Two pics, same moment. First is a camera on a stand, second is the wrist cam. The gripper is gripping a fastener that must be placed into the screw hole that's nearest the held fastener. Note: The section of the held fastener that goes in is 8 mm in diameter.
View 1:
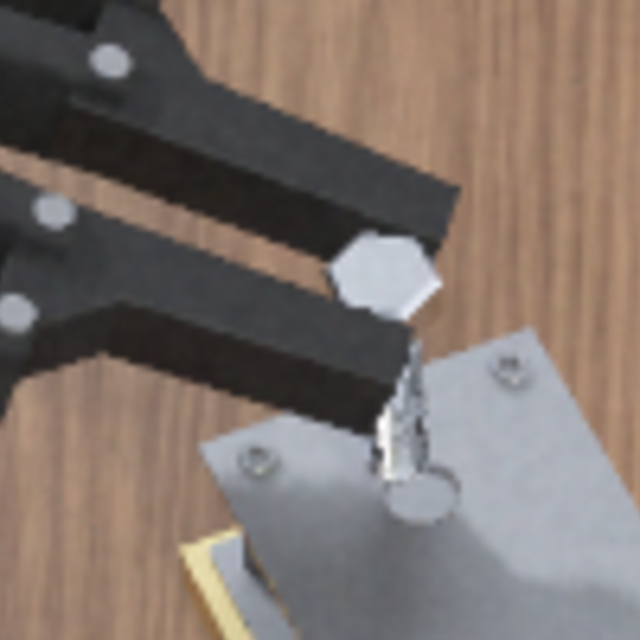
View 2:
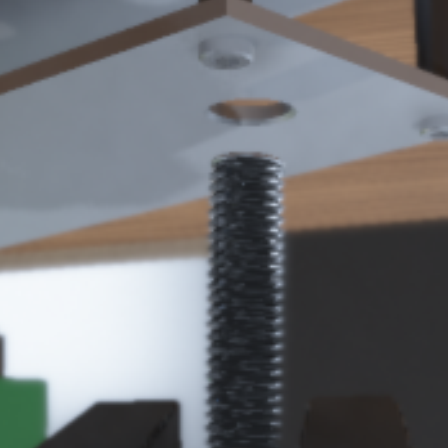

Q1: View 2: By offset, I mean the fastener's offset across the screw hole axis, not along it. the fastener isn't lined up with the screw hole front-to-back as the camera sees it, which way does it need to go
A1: back, away from the camera
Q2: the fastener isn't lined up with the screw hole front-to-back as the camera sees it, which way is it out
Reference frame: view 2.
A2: forward, toward the camera
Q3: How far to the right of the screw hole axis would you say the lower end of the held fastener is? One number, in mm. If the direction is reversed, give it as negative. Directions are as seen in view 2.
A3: -0.5
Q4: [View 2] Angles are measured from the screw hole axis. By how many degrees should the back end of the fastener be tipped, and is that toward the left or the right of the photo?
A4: 2°, toward the right.
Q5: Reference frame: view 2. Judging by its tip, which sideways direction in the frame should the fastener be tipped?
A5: Left
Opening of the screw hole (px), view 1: x=421, y=491
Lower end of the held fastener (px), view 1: x=397, y=458
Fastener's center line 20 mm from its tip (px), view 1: x=389, y=359
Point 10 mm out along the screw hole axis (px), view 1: x=420, y=442
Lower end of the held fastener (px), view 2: x=246, y=161
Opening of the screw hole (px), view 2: x=251, y=112
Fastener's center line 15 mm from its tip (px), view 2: x=244, y=304
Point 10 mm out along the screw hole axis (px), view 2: x=252, y=203
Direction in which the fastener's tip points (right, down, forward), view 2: [-0.02, -0.96, 0.28]
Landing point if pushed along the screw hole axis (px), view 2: x=246, y=104
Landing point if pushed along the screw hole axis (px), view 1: x=398, y=488
